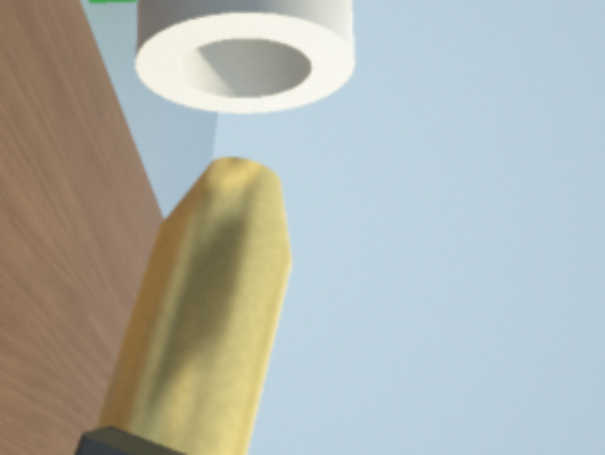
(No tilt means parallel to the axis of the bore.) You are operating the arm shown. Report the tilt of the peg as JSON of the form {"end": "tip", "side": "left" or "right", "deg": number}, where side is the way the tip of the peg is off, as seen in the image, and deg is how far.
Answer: {"end": "tip", "side": "right", "deg": 15}
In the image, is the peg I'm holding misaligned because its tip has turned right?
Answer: Yes
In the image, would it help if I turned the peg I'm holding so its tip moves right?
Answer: No
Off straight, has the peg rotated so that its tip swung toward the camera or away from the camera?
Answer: Away from the camera
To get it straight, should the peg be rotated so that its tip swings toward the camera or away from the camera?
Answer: Toward the camera
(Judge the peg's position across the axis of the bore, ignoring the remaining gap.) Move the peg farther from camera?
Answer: No
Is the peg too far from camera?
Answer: Yes
